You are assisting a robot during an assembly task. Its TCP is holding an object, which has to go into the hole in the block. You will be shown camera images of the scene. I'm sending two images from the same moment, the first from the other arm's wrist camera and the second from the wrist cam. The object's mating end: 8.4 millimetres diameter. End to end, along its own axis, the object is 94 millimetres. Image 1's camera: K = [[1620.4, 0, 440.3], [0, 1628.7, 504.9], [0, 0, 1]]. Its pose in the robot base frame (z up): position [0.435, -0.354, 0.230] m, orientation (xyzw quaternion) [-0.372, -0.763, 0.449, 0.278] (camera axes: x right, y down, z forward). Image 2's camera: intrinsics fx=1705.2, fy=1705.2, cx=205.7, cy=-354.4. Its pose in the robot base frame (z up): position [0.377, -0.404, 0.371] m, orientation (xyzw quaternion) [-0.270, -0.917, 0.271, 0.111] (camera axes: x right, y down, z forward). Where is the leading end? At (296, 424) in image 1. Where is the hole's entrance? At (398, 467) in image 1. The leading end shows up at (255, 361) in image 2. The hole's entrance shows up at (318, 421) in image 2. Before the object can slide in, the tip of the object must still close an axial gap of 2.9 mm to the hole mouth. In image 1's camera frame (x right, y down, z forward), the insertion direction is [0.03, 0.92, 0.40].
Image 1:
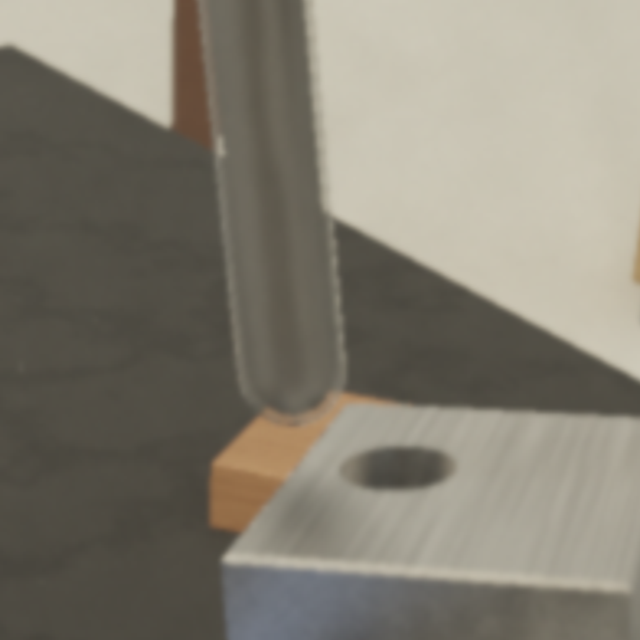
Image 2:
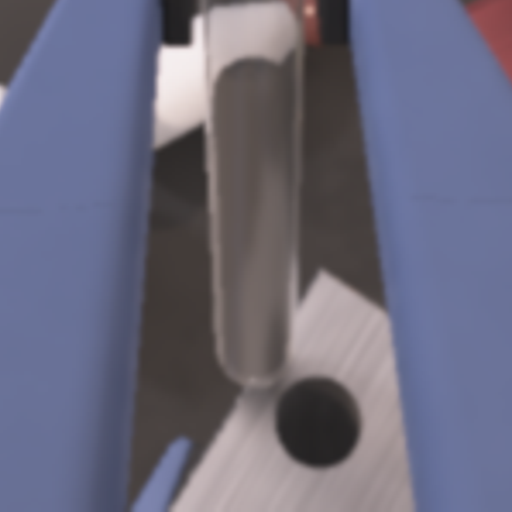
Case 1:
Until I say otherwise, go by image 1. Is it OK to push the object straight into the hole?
Not yet. Tilt the object's tail end 8 degrees to the near side, pivoting on its leading end. Shift the object 7.8 mm right and 3.2 mm to the near side. Then slide it straight in.
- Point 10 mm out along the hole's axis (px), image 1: (393, 345)
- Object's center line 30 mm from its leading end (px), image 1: (258, 27)
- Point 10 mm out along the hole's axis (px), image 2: (319, 394)
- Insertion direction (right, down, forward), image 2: [0.04, 0.63, 0.78]
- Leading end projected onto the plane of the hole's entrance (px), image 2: (256, 369)
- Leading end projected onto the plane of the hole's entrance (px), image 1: (299, 457)
